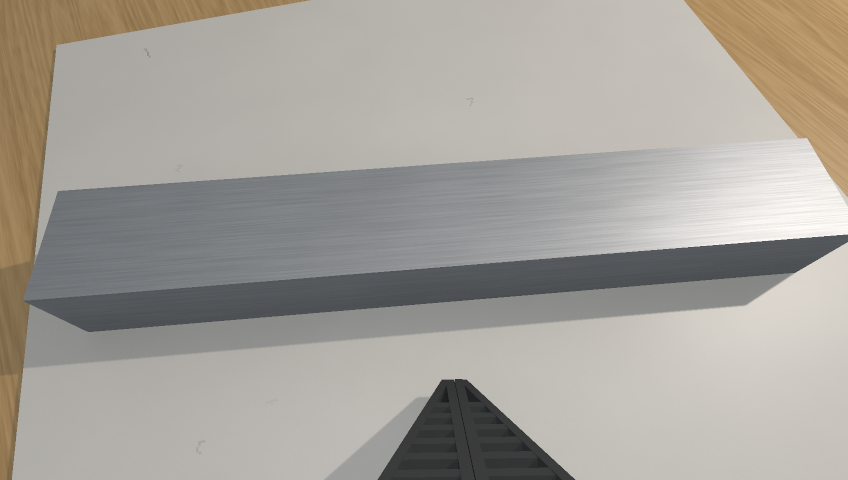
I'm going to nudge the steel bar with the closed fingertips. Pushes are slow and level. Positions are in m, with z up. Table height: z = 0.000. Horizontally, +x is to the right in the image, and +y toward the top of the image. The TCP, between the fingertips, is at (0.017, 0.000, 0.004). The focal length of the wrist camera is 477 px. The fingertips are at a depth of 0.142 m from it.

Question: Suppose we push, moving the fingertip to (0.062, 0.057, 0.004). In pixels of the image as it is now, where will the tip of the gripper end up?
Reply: (576, 233)

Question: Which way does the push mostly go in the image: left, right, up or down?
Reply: up

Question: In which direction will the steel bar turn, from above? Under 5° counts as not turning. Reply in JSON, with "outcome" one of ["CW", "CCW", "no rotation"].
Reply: {"outcome": "CCW"}
